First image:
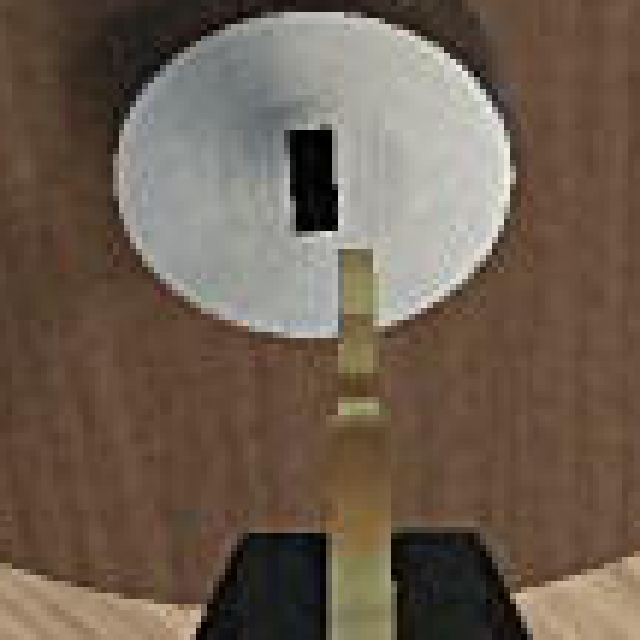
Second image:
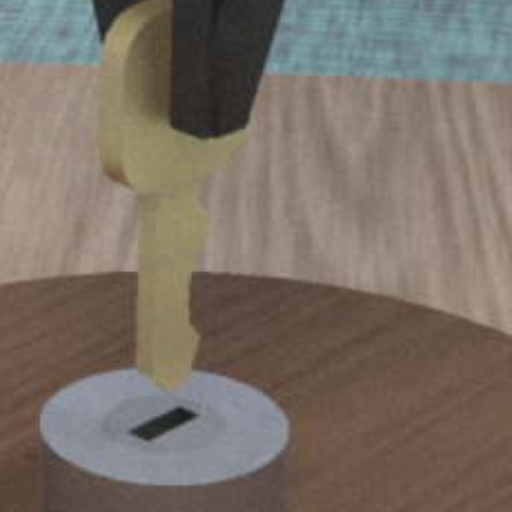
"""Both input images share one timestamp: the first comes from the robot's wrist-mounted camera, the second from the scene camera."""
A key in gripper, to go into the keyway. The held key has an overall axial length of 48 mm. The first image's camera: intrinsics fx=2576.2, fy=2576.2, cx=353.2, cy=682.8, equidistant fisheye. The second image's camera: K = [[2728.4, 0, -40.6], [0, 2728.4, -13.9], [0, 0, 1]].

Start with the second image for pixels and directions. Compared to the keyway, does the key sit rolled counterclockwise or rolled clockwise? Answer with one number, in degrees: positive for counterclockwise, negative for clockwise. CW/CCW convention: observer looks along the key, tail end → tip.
-2
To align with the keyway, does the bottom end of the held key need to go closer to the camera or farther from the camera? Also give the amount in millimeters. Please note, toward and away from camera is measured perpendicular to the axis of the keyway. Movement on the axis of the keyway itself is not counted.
farther, 4 mm
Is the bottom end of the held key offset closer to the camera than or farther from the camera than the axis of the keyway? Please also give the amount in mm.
closer, 4 mm
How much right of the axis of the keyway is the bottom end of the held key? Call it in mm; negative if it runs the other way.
+1
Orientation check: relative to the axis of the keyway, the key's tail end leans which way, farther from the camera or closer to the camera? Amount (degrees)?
0°
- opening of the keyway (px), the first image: (313, 181)
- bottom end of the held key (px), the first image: (355, 263)
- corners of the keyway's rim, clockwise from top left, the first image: (286, 129), (332, 127), (339, 231), (294, 233)
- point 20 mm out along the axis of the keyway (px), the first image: (312, 343)
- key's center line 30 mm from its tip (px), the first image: (359, 535)
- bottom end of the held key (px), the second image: (169, 385)
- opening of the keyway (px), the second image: (163, 424)
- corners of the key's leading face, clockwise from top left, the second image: (153, 384), (168, 377), (185, 385), (170, 392)
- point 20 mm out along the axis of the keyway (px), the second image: (167, 272)
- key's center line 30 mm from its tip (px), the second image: (175, 149)
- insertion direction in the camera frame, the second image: [0.00, 0.95, 0.32]
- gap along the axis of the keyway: 7 mm
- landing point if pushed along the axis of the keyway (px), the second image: (168, 439)
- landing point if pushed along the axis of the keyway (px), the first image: (354, 207)
